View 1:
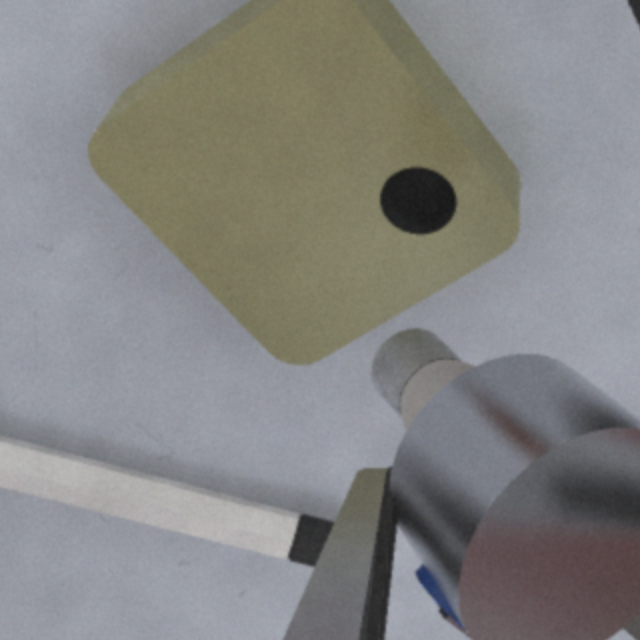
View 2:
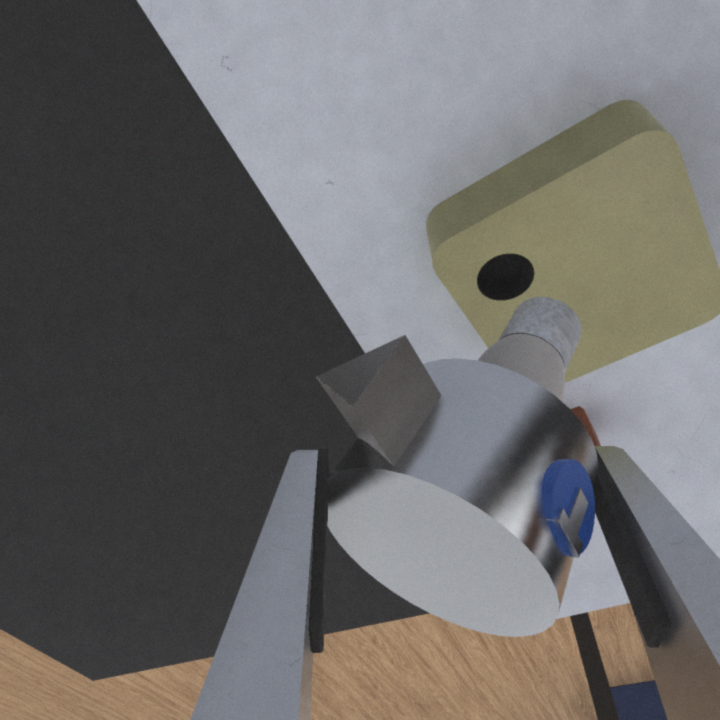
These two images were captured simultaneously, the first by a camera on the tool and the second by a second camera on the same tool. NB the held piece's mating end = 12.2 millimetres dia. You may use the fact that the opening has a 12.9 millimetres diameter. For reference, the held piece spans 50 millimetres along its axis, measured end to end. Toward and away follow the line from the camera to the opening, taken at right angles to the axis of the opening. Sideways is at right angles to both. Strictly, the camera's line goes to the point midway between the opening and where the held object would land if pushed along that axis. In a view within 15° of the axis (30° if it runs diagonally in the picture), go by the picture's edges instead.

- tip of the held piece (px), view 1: (406, 363)
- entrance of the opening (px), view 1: (418, 201)
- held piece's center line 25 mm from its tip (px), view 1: (484, 445)
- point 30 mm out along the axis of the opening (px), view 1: (402, 298)
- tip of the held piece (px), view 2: (547, 323)
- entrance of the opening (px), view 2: (505, 277)
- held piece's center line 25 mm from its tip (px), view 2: (498, 421)
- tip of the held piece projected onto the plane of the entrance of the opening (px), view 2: (513, 234)
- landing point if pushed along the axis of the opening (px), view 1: (421, 259)
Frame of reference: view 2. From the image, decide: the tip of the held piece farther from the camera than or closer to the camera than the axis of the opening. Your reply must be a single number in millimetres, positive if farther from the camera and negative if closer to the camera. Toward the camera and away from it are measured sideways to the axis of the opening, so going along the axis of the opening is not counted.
-10
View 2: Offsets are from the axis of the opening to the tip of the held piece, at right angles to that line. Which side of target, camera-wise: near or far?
Near.
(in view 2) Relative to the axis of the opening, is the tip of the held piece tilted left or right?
right
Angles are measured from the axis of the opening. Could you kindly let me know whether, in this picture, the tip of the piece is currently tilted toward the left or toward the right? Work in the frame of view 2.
The tip is tilted toward the right.
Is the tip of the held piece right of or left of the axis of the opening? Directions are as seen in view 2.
right
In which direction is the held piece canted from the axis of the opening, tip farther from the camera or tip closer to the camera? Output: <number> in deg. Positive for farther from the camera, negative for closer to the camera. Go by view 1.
10.5
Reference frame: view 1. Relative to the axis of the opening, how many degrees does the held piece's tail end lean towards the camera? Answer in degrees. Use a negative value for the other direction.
10.5
